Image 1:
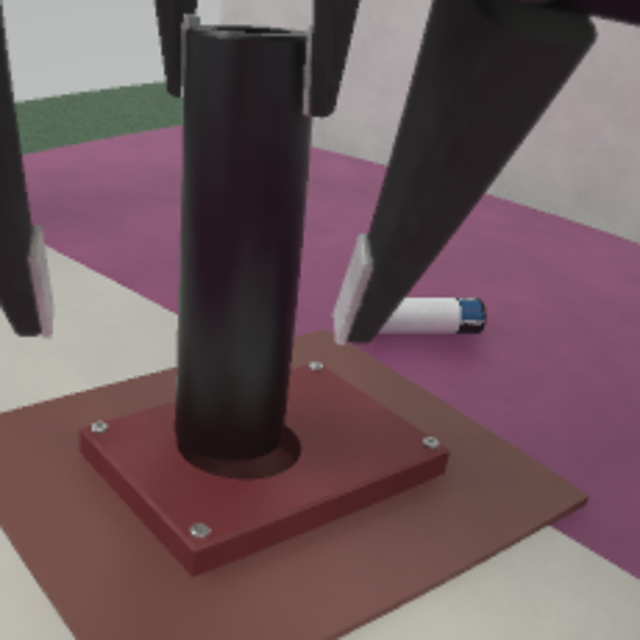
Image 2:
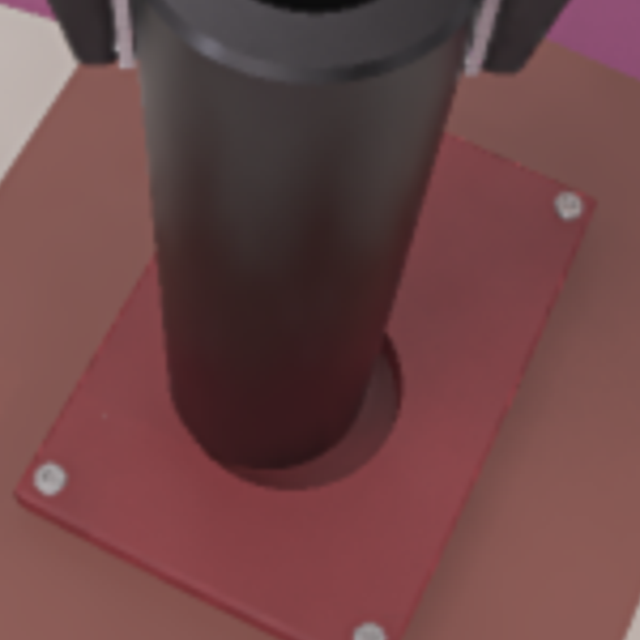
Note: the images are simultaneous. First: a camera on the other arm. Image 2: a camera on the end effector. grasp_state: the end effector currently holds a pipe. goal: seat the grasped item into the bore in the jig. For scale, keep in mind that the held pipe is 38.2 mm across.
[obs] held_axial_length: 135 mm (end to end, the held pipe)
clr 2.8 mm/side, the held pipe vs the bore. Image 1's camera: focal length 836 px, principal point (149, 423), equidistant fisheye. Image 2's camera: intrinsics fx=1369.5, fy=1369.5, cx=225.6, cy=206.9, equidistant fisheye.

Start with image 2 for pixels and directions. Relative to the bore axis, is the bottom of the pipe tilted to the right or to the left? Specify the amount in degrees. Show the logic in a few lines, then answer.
Bottom at (267, 373)
50 mm back along its center line: (278, 265)
If it were straight, that would be at (278, 265)
The difference has a component of 0.0 px to the right
At about 6.35 px/mm, that's 0.0 / 6.35 = 0.0 mm
Its top leans asin(0.0 / 50) = 0° that way
=> 0 degrees
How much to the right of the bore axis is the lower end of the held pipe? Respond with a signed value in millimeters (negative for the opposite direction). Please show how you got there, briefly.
Bottom at (267, 373), bore at (290, 381)
Gap along the axis ≈ 3.6 mm
Pushed straight in, it lands at (267, 380)
Its miss has a component of 23.4 px to the left
Scale that way ≈ 5.18 px/mm
Offset = 23.4 / 5.18 = 4.5 mm
=> -4.5
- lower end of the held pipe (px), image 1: (229, 430)
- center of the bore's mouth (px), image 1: (239, 443)
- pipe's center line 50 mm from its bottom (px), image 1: (237, 298)
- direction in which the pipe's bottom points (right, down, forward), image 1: [-0.01, 0.85, 0.52]
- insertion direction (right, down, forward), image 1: [-0.01, 0.85, 0.52]
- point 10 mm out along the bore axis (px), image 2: (293, 363)
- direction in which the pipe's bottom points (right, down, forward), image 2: [-0.01, 0.45, 0.89]
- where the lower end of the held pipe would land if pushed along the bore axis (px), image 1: (228, 439)
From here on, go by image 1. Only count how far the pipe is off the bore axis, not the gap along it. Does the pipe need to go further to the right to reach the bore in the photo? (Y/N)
Y
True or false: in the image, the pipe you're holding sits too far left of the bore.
True
